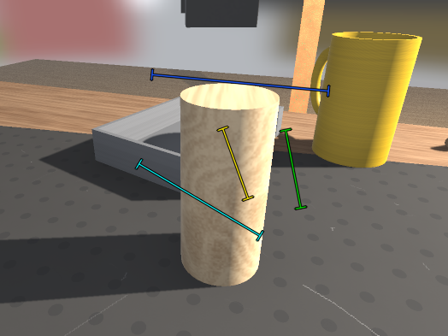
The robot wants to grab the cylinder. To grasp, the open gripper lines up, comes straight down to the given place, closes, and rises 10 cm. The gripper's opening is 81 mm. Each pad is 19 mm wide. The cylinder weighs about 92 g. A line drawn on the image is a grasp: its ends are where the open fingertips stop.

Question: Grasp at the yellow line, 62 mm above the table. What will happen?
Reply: It's held firmly, and lifts cleanly.
